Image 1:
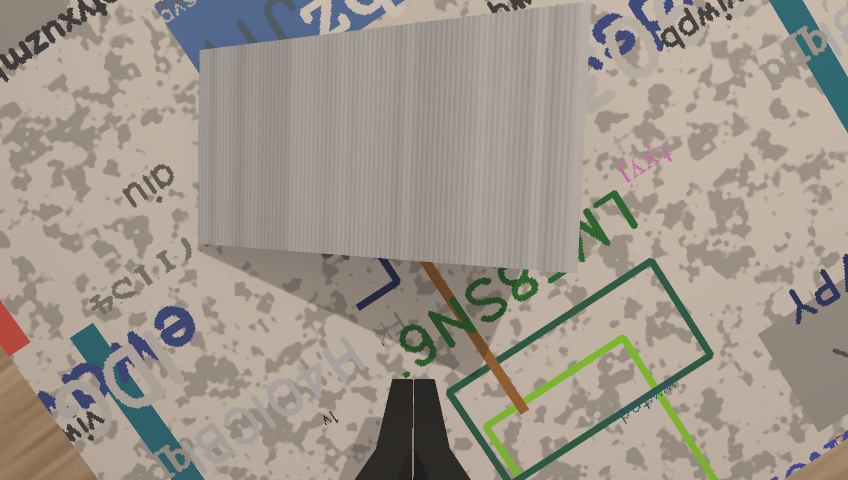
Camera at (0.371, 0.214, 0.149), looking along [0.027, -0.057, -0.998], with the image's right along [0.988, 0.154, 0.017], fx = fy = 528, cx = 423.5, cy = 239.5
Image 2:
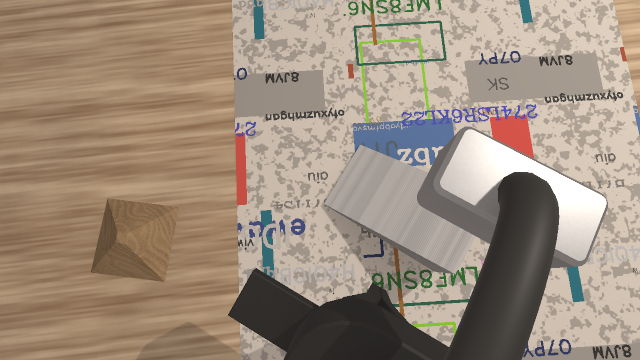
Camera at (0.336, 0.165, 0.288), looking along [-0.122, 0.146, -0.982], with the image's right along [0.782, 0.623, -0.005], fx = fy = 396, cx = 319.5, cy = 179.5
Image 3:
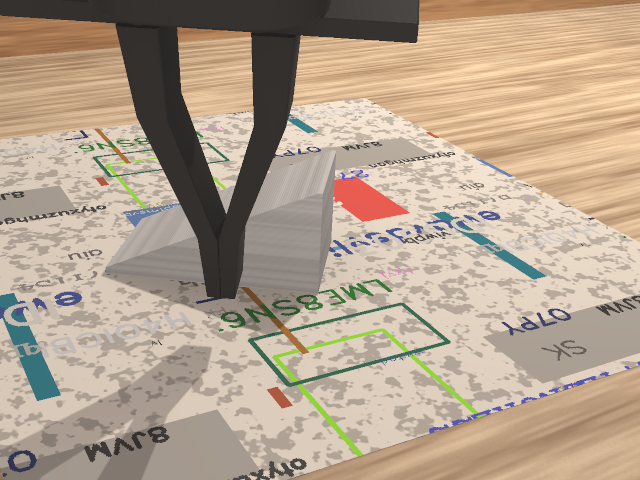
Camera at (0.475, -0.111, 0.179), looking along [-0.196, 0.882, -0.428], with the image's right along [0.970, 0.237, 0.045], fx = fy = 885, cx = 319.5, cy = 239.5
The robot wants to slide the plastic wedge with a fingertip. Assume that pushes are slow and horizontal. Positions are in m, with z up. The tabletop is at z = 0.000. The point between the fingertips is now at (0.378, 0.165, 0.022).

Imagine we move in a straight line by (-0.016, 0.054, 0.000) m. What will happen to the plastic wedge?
It slides, and turns clockwise by about 10° (seen from above).
